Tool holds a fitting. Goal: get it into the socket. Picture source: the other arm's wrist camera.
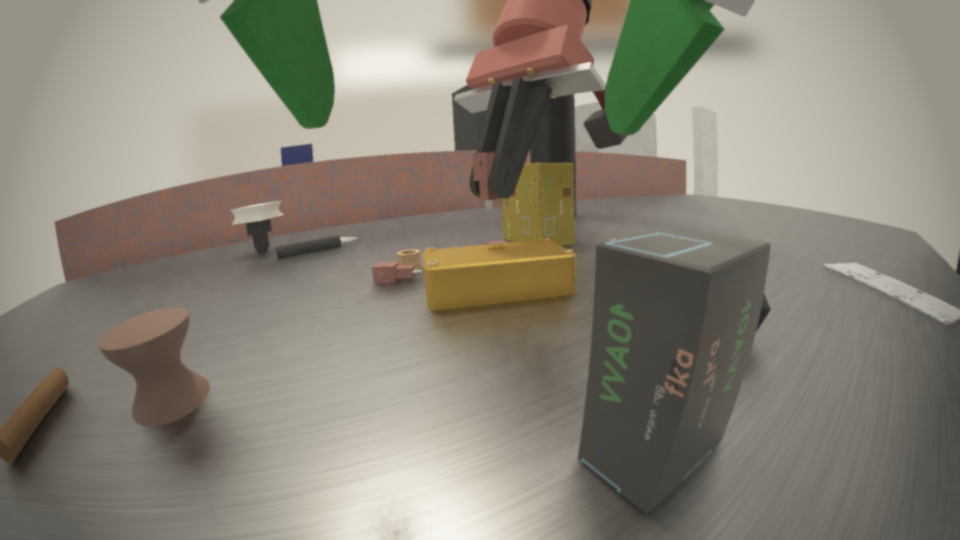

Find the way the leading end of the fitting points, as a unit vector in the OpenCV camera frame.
[0.05, 0.96, 0.27]
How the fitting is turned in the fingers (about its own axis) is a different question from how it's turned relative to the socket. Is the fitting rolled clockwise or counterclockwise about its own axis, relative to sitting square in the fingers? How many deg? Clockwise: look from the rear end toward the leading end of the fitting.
Hard to tell from this view: somewhere between 19° clockwise and 34° counterclockwise. I'd look again from closer, or from another side.
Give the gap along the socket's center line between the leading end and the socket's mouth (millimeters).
22.8 mm
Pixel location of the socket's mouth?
(496, 245)
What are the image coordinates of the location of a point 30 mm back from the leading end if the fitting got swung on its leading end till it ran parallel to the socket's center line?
(486, 161)
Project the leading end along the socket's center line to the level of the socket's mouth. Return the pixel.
(491, 245)
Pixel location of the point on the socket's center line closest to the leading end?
(494, 209)
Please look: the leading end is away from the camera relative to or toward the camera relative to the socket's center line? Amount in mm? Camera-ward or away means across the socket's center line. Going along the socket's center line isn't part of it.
Hard to tell from this view: probably between 9.0 mm toward and 5.0 mm away. A closer look or another angle would help.
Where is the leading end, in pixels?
(489, 209)
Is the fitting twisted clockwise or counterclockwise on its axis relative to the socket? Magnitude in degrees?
Unclear from this view: probably between 26° counterclockwise and 79° counterclockwise. A closer look or another angle would help.
